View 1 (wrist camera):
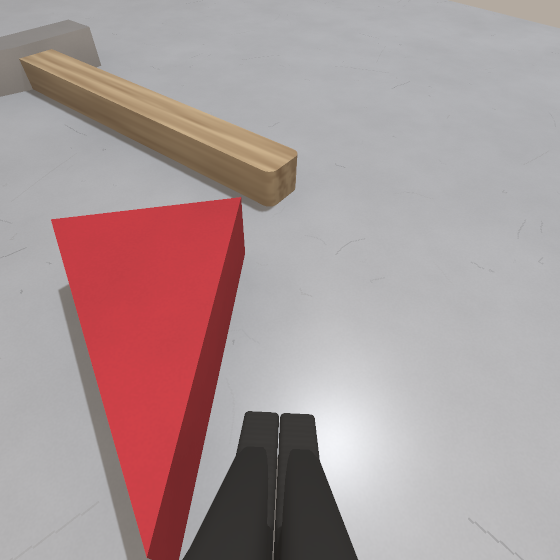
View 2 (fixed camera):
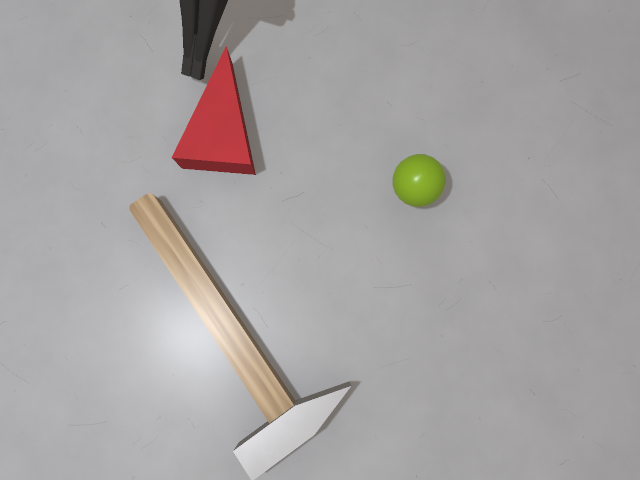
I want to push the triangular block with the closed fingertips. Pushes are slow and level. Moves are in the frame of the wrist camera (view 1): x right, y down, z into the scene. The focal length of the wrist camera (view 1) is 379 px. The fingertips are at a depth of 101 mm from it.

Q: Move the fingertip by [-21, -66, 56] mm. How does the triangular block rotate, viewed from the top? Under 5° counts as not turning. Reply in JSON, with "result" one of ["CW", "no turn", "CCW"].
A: {"result": "CCW"}

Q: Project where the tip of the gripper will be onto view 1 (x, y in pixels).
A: [228, 217]

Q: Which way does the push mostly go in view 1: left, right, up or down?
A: up

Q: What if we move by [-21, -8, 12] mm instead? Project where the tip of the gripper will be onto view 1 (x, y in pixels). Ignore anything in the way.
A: [209, 386]

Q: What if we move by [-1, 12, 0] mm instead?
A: [274, 473]

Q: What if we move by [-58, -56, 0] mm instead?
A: [63, 217]
